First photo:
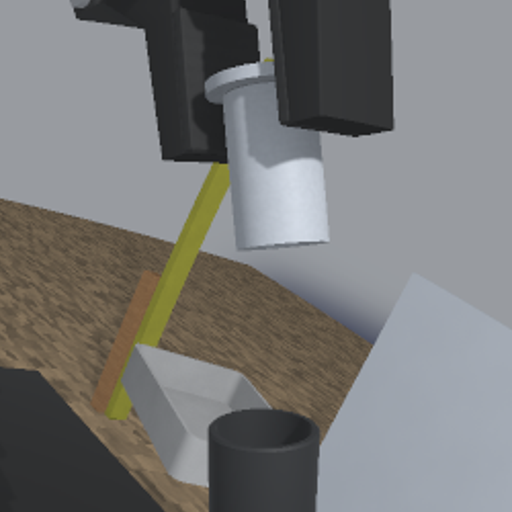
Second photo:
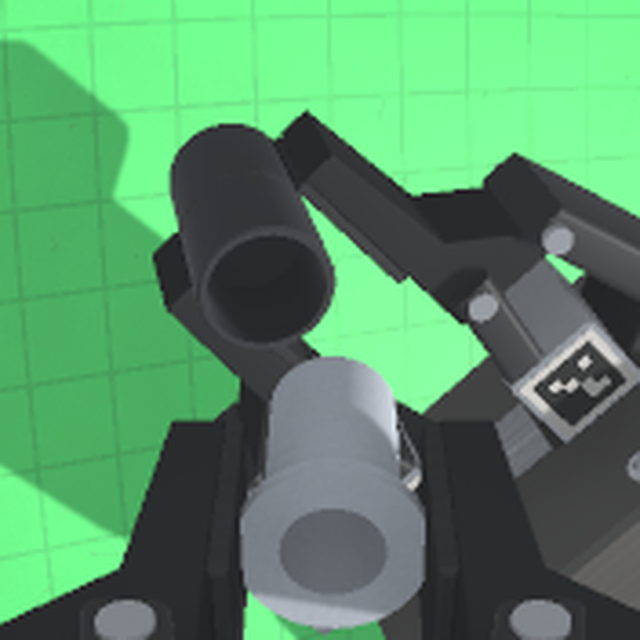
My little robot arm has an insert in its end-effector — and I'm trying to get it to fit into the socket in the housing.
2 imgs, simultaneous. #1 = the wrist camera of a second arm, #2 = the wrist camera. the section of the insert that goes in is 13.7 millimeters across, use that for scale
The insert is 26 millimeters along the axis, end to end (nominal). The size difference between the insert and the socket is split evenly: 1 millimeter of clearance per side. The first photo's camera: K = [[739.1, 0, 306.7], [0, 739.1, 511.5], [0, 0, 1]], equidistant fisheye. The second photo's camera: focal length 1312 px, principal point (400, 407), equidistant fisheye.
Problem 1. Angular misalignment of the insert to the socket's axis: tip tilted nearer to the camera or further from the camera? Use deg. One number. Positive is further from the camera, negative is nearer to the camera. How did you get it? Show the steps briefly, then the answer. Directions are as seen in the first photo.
If it were straight, the insert would be seen about 82° from end-on
It's seen about 93° from end-on
Its rear end leans 93 - 82 = 11° further from the camera, so its tip points nearer to the camera
=> -11
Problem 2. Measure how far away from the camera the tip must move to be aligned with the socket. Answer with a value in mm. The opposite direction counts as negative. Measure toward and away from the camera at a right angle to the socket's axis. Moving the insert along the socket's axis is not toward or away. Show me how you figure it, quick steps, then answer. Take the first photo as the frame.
The first photo: tip at (282, 245), socket at (264, 427)
The second photo: tip at (333, 410), socket at (267, 290)
Let g be the gap along the axis, d the offset away from the first photo's camera, and s the offset to the right in the first photo
s ≈ 2.1 mm
In the first photo it looks 26.9 mm out along the axis: 0.93 g + 0.37 d = 26.9
In the second photo it looks 14.8 mm out along the axis: 0.5 g - 0.78 d - 0.37 s = 14.8
Solving: g = 29.4 mm, d = -1.1 mm
=> 1.1
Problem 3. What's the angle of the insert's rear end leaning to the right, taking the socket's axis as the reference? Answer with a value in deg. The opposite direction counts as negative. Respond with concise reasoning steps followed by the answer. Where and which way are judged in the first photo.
Tip at (282, 245)
20 mm back along its center line: (271, 115)
If it were straight, that would be at (288, 111)
The difference has a component of 17.0 px to the left
At about 6.97 px/mm, that's 17.0 / 6.97 = 2.4 mm
Its rear end leans asin(2.4 / 20) = 7° that way, so its tip points to the right
=> -7
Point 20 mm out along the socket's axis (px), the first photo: (267, 305)
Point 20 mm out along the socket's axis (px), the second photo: (296, 372)
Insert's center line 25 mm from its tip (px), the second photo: (333, 548)
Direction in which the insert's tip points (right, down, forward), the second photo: [-0.04, -0.51, 0.86]
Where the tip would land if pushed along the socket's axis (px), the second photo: (284, 284)
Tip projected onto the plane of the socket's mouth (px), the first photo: (276, 430)
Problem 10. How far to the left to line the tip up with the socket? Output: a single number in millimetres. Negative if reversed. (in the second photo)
2.3
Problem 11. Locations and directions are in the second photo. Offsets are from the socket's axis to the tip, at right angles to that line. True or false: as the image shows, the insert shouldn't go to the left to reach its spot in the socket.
False
